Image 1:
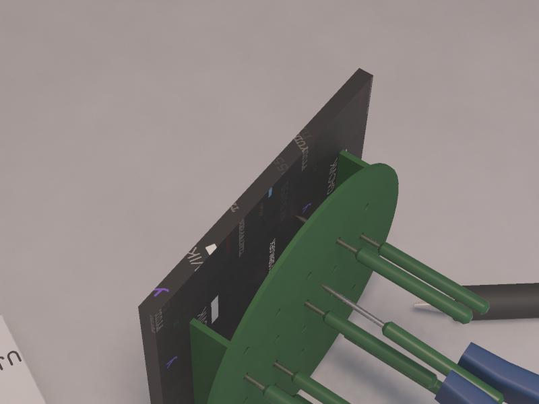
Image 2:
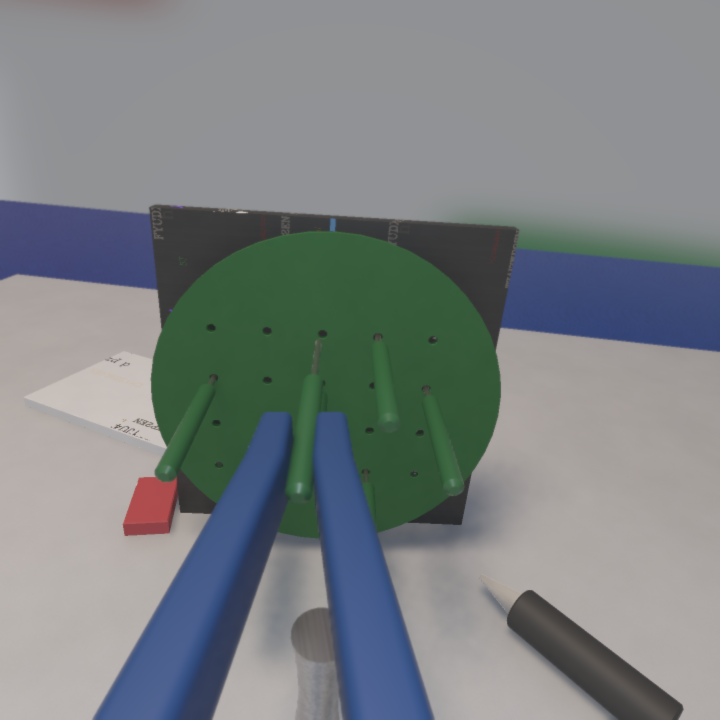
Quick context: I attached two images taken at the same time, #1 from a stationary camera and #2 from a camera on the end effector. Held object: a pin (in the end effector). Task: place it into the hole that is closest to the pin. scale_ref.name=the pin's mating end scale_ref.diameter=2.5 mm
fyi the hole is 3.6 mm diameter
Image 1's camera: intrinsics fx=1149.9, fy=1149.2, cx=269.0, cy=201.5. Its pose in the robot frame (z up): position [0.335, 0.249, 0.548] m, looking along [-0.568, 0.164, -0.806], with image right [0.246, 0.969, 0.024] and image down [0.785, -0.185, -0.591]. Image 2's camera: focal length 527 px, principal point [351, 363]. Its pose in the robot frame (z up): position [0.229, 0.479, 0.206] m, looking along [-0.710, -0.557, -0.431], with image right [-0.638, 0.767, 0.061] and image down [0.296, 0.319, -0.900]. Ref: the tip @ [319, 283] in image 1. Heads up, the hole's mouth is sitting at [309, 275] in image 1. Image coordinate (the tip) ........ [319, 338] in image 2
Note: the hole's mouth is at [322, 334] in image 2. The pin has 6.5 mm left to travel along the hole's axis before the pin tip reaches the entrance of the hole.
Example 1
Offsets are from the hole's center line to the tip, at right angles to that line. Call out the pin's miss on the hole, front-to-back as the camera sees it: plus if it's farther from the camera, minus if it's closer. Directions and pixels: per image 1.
-1.5 mm
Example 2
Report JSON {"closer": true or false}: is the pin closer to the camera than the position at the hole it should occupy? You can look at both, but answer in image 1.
{"closer": true}
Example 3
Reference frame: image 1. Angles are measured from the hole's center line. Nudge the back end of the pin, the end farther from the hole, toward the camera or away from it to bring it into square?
Toward the camera
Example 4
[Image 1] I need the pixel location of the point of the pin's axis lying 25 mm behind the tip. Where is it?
[367, 314]
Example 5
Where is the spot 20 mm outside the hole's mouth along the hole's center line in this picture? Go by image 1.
[346, 298]
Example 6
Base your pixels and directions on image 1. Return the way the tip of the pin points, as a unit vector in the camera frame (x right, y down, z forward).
[-0.81, -0.52, 0.29]
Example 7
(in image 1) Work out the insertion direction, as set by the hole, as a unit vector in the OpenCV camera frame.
[-0.81, -0.48, 0.33]
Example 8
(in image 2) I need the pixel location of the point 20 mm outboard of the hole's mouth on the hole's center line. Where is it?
[320, 354]
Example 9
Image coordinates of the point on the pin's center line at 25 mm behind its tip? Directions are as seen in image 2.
[315, 368]
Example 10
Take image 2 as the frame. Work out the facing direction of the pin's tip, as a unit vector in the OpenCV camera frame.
[0.01, -0.48, 0.88]
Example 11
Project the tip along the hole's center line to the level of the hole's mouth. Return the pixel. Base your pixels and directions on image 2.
[320, 332]
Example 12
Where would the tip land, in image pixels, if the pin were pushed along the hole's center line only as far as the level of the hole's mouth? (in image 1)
[307, 276]
